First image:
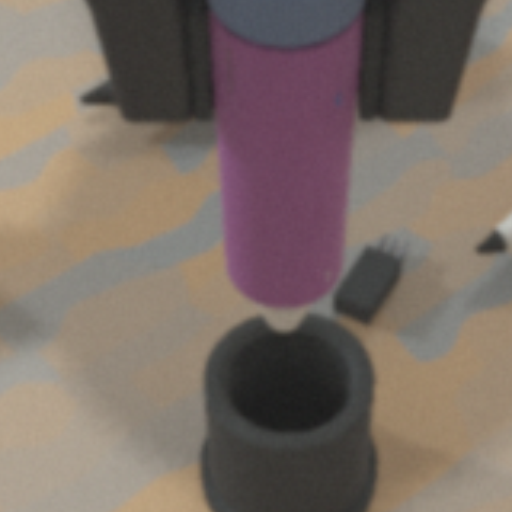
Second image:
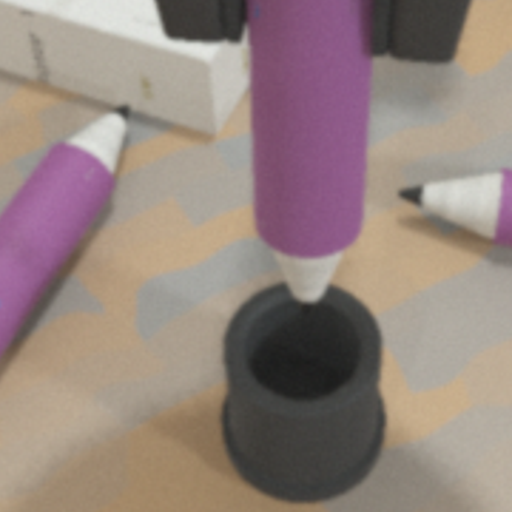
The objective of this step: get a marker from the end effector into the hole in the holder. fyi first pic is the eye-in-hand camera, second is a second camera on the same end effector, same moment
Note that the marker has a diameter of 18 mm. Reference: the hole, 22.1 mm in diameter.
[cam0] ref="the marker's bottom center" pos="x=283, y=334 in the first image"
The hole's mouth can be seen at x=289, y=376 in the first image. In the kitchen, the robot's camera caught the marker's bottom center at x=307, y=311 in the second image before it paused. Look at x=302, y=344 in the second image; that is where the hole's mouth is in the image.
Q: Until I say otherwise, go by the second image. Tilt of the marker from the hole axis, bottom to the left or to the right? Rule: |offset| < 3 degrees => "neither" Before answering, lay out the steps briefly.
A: Bottom at x=307, y=311
50 mm back along its center line: x=310, y=88
If it were straight, that would be at x=306, y=117
The difference has a component of 4.3 px to the right
At about 6.84 px/mm, that's 4.3 / 6.84 = 0.6 mm
Its back end leans asin(0.6 / 50) = 1° that way, so its bottom points to the left
So: neither
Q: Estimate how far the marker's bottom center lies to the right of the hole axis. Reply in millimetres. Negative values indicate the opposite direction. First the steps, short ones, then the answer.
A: Bottom at x=307, y=311, hole at x=302, y=344
Gap along the axis ≈ 11.5 mm
Pushed straight in, it lands at x=307, y=346
Its miss has a component of 4.6 px to the right
Scale that way ≈ 5.36 px/mm
Offset = 4.6 / 5.36 = 0.9 mm
So: 0.9
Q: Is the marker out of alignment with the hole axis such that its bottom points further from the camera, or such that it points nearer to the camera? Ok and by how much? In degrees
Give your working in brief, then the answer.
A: Bottom at x=307, y=311
50 mm back along its center line: x=310, y=88
If it were straight, that would be at x=306, y=117
The difference has a component of 31.5 px further from the camera
At about 4.91 px/mm, that's 31.5 / 4.91 = 6.4 mm
Its back end leans asin(6.4 / 50) = 7° that way, so its bottom points nearer to the camera
So: 7 degrees nearer
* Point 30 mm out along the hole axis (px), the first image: x=289, y=263
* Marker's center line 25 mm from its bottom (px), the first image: x=284, y=250
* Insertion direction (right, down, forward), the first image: [0.00, 0.64, 0.77]
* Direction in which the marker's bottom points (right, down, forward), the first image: [-0.01, 0.53, 0.85]
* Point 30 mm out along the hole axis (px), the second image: x=301, y=247
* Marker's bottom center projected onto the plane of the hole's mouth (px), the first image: x=283, y=374
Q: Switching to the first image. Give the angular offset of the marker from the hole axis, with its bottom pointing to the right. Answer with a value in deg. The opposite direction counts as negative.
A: 0
